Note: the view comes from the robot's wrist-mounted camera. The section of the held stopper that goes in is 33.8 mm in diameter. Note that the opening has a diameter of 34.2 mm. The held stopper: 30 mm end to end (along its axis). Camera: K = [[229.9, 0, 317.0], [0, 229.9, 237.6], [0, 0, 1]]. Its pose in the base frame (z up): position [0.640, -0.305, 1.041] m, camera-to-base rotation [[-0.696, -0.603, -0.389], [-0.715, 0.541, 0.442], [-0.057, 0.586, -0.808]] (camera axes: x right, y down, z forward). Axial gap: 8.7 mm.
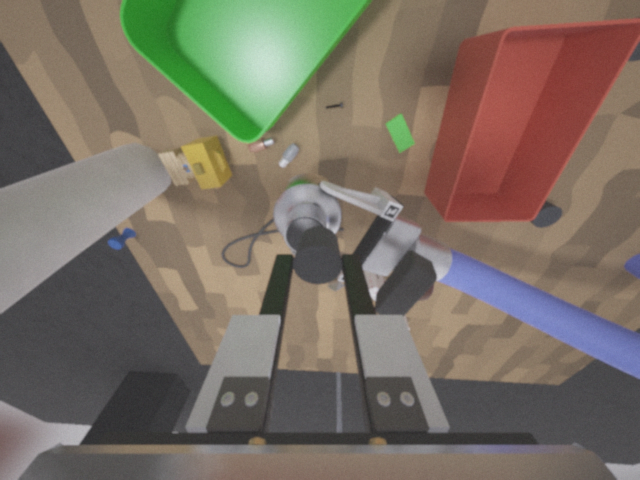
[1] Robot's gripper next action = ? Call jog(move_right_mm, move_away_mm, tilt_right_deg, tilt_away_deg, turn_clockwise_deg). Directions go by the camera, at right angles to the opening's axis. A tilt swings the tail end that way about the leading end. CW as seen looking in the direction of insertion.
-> jog(-11.4, -0.7, 2, -4, 0)
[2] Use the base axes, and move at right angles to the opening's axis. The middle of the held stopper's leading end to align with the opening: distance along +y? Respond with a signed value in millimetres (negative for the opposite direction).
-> 7
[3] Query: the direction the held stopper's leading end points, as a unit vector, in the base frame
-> [-0.03, 0.05, -1.00]
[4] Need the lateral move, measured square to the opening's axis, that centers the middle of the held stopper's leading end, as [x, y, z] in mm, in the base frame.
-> [8.8, 7.2, 0.5]
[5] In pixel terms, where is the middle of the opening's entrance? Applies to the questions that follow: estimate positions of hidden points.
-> (305, 236)
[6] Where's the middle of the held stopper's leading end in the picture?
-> (318, 242)
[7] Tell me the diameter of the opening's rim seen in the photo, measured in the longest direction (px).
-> 40 px
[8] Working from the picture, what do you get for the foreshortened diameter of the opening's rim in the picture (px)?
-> 35 px
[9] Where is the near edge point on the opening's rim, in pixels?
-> (306, 218)
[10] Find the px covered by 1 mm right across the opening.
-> 1.2
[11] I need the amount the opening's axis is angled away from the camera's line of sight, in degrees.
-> 28.1°
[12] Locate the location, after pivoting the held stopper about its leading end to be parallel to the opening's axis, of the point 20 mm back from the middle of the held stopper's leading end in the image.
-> (318, 255)
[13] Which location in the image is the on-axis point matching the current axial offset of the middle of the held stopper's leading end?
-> (305, 241)
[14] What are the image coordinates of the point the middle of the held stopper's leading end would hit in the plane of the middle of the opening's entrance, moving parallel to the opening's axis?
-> (318, 237)
